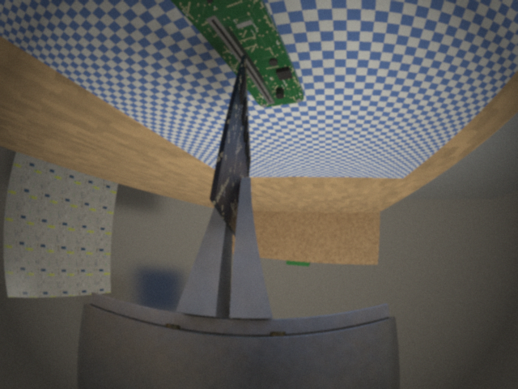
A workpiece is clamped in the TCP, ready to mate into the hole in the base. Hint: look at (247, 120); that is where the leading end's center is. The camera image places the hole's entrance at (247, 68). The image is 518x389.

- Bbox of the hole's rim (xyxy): [212, 21, 271, 101]
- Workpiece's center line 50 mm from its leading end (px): (237, 195)
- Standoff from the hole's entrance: 46.2 mm
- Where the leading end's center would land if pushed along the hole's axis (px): (253, 69)
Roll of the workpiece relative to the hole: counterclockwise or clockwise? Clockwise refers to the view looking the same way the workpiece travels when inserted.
Clockwise
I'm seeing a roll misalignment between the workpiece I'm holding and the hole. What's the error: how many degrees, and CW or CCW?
23° CW
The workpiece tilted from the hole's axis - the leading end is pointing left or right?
Right
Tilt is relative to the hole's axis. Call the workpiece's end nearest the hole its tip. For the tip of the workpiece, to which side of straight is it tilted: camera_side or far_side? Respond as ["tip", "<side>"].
["tip", "far_side"]
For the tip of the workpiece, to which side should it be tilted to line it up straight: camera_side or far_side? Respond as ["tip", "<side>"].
["tip", "camera_side"]
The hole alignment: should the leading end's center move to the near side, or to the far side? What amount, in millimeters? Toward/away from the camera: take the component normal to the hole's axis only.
Near side, 1.0 mm
